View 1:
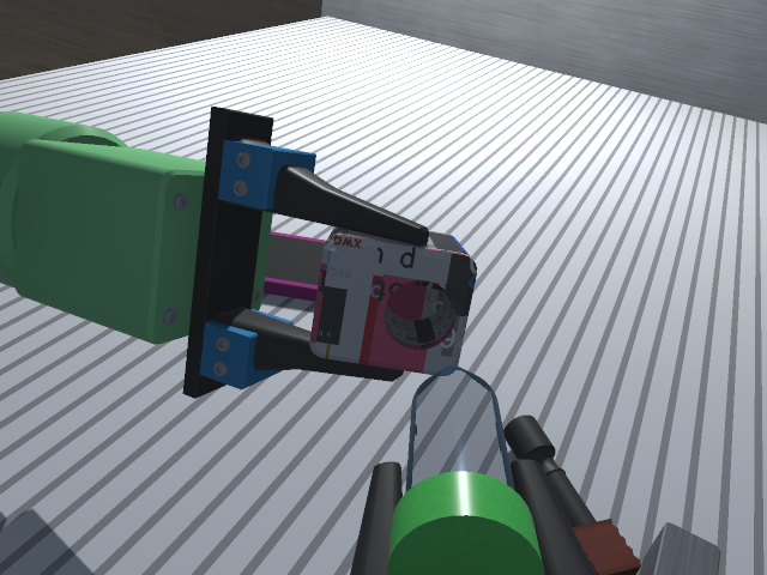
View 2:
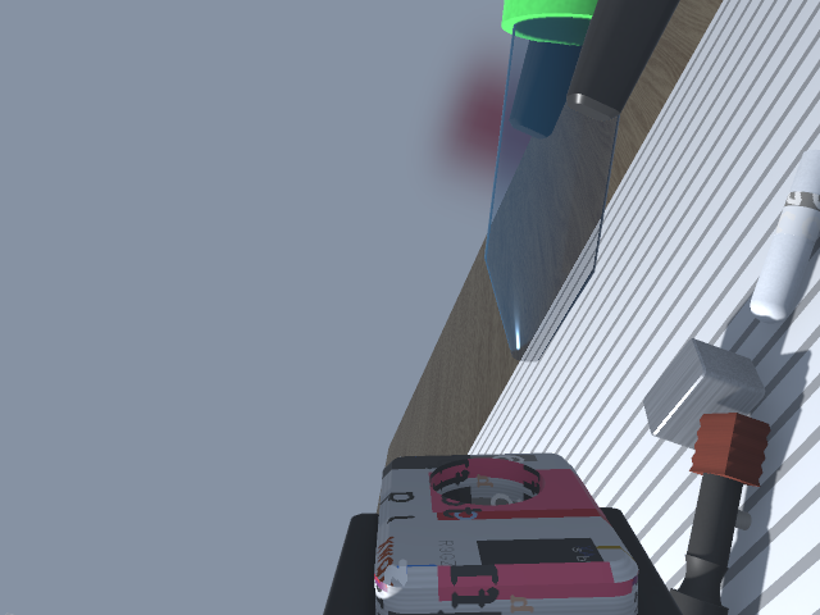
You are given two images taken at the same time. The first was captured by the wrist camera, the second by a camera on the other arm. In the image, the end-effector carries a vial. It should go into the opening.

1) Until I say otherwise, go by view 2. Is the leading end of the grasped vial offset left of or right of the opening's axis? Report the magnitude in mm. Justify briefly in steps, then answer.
Tip at x=525, y=358, opening at x=486, y=479
Gap along the axis ≈ 18.8 mm
Pushed straight in, it lands at x=524, y=459
Its miss has a component of 38.5 px right
Scale that way ≈ 5.81 px/mm
Offset = 38.5 / 5.81 = 6.6 mm
=> right, 6.6 mm

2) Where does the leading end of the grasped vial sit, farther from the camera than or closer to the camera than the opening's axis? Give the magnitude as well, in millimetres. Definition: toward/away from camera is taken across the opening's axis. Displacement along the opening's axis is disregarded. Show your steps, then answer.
View 2: tip at x=525, y=358, opening at x=486, y=479
View 1: tip at x=452, y=373, opening at x=419, y=315
Let g be the gap along the axis, d the offset away from view 2's camera, and s the offset to the right in view 2
s ≈ 6.6 mm
In view 2 it looks 20.9 mm out along the axis: 0.92 g + 0.39 d - 0.01 s = 20.9
In view 1 it looks 4.5 mm across the axis (right is positive): 0.85 d - 0.53 s = 4.5
Solving: g = 18.8 mm, d = 9.4 mm
=> farther, 9.4 mm

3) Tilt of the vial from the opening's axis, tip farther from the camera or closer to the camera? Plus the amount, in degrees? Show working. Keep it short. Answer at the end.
If it were straight, the vial would be seen about 77° from end-on
It's seen about 75° from end-on
Its rear end leans 77 - 75 = 2° closer to the camera, so its tip points farther from the camera
=> farther, 2°
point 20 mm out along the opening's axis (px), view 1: x=425, y=338
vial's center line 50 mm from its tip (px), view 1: x=460, y=513
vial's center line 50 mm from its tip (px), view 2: x=568, y=59
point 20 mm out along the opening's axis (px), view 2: x=485, y=363
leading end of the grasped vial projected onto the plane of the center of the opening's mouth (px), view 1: x=444, y=348

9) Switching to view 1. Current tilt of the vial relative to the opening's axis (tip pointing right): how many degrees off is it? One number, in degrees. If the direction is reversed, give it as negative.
6

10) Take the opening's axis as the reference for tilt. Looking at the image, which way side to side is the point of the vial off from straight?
Right
